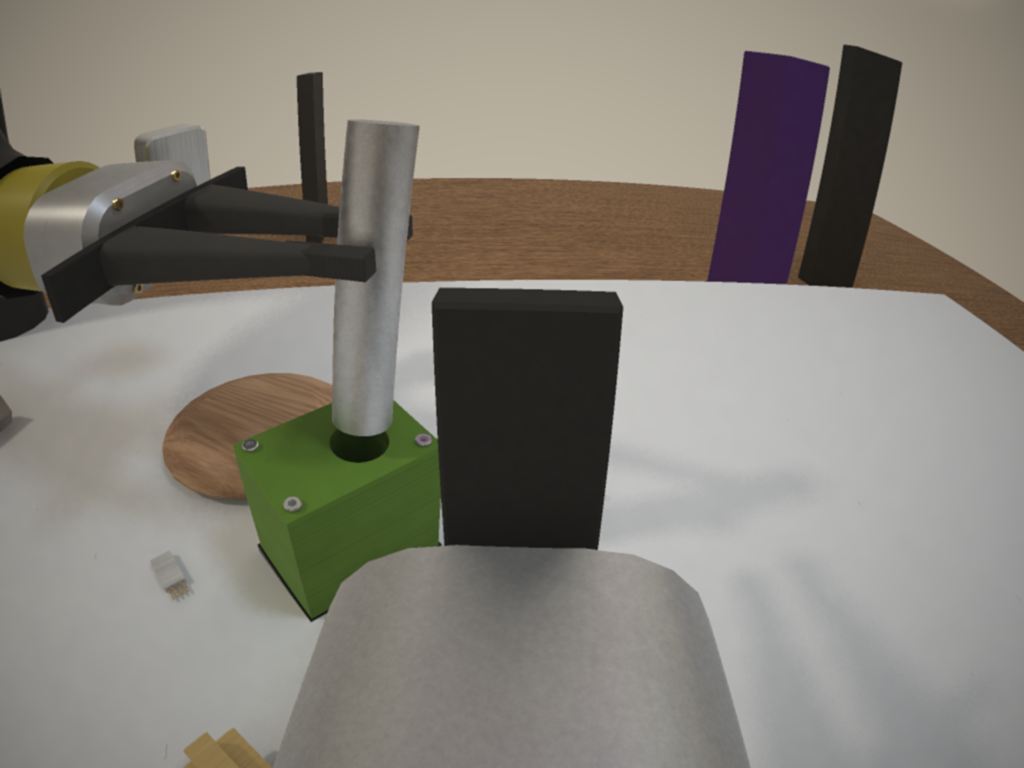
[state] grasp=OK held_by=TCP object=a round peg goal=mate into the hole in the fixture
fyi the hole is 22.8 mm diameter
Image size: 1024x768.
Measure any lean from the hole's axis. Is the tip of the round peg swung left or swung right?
It's swung left.

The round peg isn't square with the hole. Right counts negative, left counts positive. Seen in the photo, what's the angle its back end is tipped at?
-4°

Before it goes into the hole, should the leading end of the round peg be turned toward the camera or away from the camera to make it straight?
away

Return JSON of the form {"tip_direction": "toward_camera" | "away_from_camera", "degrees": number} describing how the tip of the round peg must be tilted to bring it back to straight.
{"tip_direction": "away_from_camera", "degrees": 9}

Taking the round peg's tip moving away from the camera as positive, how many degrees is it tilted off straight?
-9°

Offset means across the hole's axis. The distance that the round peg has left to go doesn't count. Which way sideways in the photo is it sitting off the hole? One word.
right

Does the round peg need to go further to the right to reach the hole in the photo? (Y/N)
N

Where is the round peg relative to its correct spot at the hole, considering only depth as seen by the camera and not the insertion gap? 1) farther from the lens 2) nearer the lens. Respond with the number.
1
